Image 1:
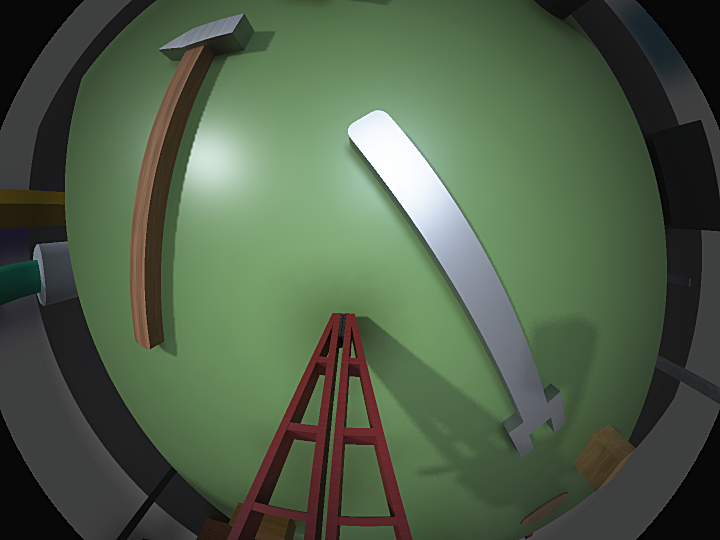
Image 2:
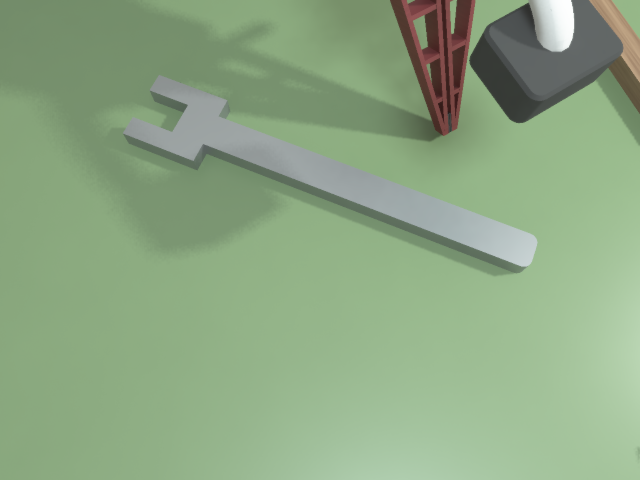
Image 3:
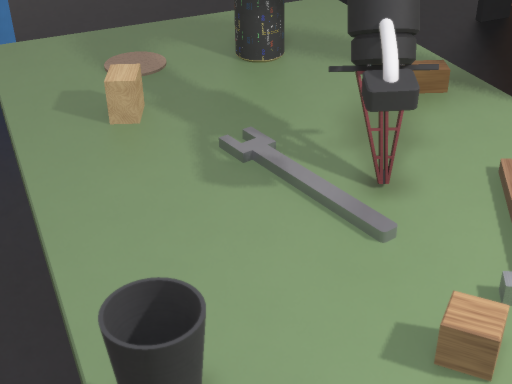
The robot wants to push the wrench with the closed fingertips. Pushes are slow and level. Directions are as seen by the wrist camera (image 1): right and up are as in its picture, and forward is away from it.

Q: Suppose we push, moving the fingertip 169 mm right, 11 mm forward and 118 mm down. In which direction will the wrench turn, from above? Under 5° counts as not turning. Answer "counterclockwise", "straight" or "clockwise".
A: counterclockwise
